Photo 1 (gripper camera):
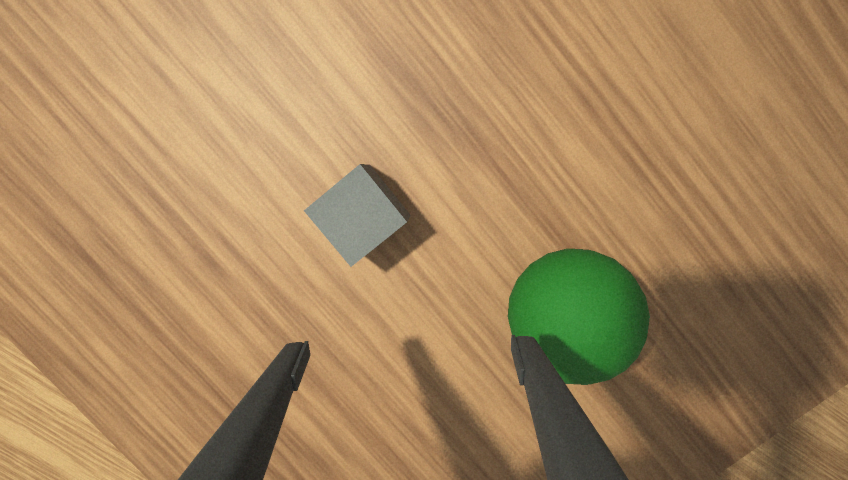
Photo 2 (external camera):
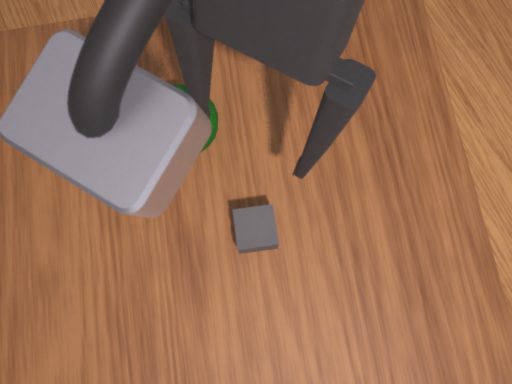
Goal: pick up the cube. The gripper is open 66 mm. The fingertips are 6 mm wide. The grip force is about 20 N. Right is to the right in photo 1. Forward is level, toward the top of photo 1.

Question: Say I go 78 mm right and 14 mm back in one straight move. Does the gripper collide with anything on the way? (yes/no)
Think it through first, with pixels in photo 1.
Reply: Path of the gripper's tip: [409, 345] to [646, 387]
Height above the table: 81 mm to 81 mm
Nothing is in the way.
Answer: no
